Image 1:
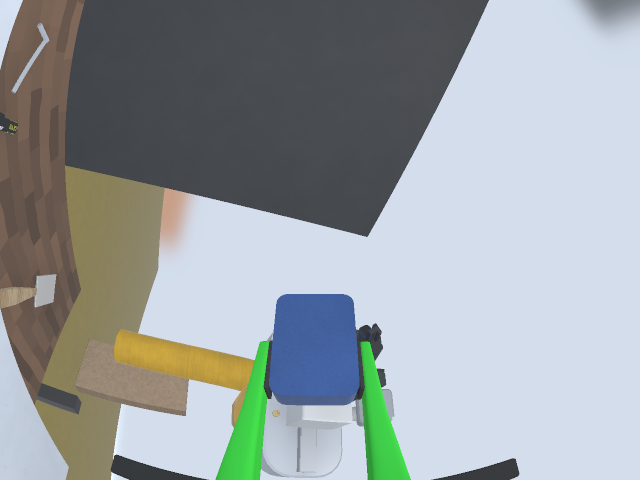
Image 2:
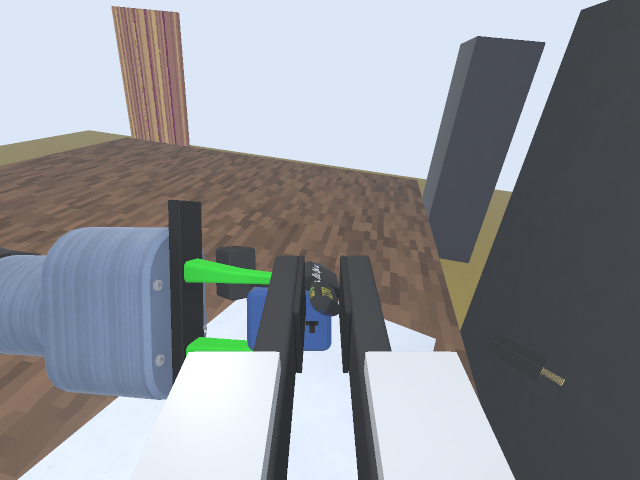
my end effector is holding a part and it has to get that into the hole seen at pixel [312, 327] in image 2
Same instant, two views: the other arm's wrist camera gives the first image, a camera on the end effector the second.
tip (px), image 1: [374, 329]
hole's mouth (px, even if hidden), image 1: [309, 334]
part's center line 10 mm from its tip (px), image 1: [370, 339]
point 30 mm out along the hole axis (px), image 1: [311, 361]
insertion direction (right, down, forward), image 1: [0.00, -0.71, -0.71]
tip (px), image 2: [318, 269]
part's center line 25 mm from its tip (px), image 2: [321, 281]
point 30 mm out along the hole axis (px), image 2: [310, 356]
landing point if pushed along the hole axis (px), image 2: [318, 268]
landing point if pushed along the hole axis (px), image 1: [375, 326]
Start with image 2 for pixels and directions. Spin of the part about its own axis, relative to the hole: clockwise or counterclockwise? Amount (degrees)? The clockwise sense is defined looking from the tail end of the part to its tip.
27° clockwise
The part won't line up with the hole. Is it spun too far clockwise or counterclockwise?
It's spun 27° too far clockwise.
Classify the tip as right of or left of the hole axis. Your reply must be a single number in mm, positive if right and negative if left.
3
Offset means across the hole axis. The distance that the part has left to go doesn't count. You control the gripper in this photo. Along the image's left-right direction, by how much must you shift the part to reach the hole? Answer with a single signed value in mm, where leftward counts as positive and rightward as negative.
+3 mm
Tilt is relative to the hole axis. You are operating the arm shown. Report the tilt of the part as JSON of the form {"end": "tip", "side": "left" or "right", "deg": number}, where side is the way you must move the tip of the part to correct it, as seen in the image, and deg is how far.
{"end": "tip", "side": "right", "deg": 2}
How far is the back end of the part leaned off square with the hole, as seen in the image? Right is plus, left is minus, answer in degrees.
2°
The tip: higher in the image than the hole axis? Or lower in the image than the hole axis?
higher
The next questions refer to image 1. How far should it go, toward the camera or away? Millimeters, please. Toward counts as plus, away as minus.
+7 mm
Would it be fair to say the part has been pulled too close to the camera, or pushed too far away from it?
pushed
